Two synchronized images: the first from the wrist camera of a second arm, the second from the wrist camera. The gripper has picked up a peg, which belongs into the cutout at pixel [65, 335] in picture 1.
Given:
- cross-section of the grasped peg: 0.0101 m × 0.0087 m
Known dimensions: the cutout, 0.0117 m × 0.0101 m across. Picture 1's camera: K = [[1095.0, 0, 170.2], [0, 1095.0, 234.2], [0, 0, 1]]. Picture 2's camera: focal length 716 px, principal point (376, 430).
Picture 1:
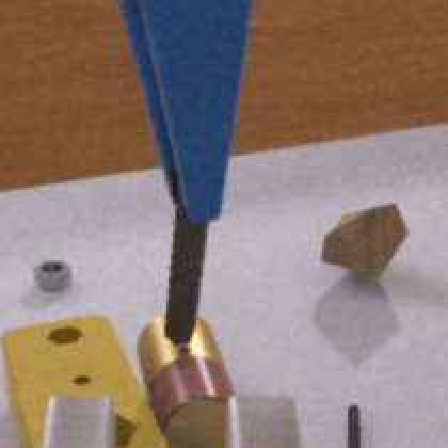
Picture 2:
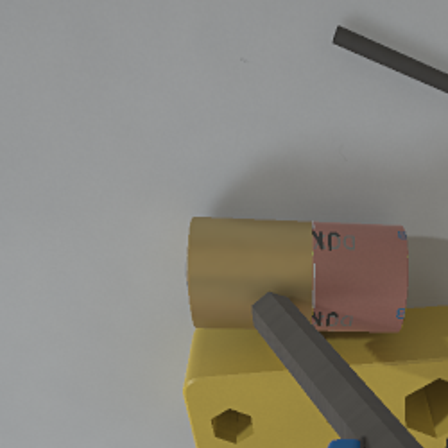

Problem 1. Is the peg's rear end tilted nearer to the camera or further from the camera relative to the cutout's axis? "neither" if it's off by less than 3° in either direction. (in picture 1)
nearer
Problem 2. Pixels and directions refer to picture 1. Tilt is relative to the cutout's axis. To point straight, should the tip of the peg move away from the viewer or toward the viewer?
toward
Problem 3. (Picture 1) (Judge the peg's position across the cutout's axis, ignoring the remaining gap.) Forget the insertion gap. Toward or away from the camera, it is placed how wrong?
Too much toward the camera
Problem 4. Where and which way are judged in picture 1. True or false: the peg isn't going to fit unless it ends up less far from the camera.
False
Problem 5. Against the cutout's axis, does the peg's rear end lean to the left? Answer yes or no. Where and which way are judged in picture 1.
no
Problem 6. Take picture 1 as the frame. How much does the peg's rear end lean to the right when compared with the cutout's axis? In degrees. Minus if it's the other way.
4.0
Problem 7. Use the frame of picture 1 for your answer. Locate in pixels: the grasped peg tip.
(179, 333)
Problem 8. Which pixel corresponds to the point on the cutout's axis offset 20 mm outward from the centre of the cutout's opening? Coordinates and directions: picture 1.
(59, 279)
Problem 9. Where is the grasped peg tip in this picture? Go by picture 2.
(270, 311)
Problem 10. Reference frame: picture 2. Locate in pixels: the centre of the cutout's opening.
(232, 426)
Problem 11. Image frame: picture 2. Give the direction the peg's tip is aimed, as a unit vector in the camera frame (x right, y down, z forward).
[-0.47, -0.55, 0.69]
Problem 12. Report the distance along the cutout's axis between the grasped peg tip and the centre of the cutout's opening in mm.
1.7 mm
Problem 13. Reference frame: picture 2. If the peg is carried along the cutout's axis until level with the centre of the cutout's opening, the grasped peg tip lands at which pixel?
(270, 307)
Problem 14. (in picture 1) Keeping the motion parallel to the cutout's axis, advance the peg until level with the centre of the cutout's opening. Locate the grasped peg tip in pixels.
(179, 338)
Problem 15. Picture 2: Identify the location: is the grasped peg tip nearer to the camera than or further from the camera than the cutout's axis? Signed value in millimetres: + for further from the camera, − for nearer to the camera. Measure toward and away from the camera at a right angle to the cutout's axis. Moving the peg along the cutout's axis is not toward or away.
-35.3
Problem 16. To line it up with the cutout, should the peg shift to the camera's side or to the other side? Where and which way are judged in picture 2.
the other side
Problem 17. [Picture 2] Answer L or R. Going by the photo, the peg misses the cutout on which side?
R
